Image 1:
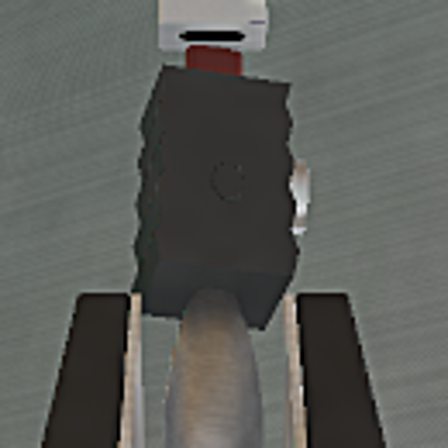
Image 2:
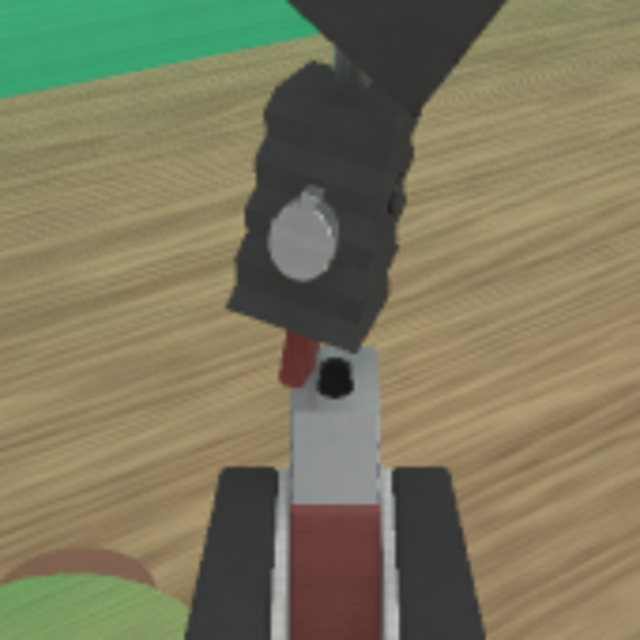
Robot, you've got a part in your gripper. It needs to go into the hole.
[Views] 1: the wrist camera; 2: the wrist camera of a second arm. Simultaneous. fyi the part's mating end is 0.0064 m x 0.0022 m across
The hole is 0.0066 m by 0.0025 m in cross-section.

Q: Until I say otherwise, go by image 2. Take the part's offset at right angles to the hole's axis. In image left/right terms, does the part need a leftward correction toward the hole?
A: No
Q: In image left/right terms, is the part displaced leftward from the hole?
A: Yes
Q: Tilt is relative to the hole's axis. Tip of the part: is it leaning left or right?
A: Left.
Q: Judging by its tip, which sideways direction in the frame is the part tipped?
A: Left
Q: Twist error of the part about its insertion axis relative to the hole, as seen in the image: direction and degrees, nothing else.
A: clockwise 14°
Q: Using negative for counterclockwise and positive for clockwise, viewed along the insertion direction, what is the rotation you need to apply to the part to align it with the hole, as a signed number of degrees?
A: -14°
